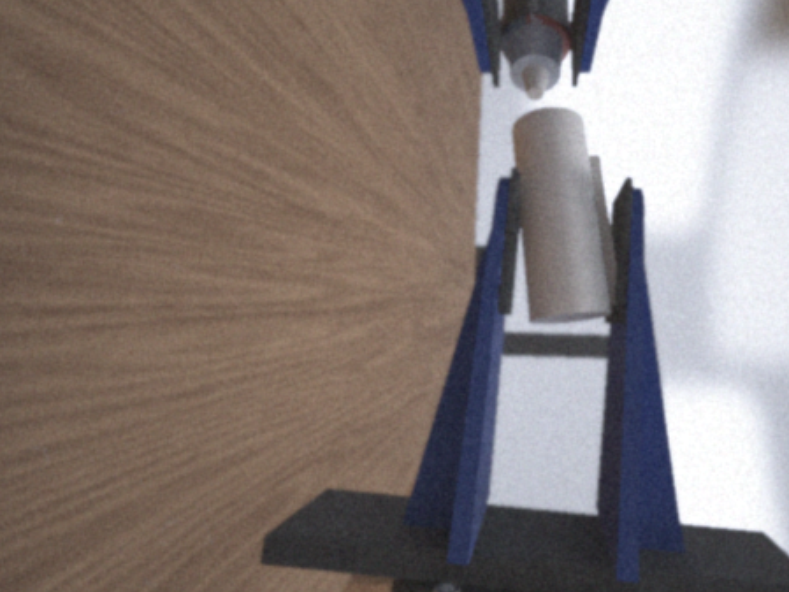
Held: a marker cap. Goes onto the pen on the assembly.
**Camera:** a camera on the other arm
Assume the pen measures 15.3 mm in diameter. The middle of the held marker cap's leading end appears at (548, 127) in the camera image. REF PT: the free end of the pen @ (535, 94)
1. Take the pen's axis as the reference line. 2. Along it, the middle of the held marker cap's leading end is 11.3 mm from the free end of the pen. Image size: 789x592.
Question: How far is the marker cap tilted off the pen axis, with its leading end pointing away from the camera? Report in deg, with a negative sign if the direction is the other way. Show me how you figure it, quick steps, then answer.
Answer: If it were straight, the marker cap would be seen about 53° from end-on
It's seen about 58° from end-on
Its tail end leans 58 - 53 = 5° away from the camera, so its leading end points toward the camera
So: -5
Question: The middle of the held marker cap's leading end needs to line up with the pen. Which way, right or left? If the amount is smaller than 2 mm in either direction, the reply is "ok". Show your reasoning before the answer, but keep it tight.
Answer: Leading end at (548, 127), pen at (535, 94)
Gap along the axis ≈ 11.3 mm
Pushed straight on, it lands at (547, 91)
Its miss has a component of 12.2 px right
Scale that way ≈ 3.82 px/mm
Offset = 12.2 / 3.82 = 3.2 mm
So: left
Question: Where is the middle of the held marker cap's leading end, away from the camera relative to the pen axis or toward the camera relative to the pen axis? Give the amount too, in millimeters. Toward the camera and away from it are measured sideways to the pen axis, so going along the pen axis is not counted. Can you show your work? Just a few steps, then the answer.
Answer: Leading end at (548, 127), pen at (535, 94)
Gap along the axis ≈ 11.3 mm
Pushed straight on, it lands at (547, 91)
Its miss has a component of 2.9 px toward the camera
Scale that way ≈ 2.75 px/mm
Offset = 2.9 / 2.75 = 1.1 mm
So: 1.1 mm toward
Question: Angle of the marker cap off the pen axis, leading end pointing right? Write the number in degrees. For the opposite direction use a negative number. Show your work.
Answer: Leading end at (548, 127)
30 mm back along its center line: (561, 241)
If it were straight, that would be at (549, 237)
The difference has a component of 12.3 px right
At about 4.3 px/mm, that's 12.3 / 4.3 = 2.9 mm
Its tail end leans asin(2.9 / 30) = 6° that way, so its leading end points left
So: -6
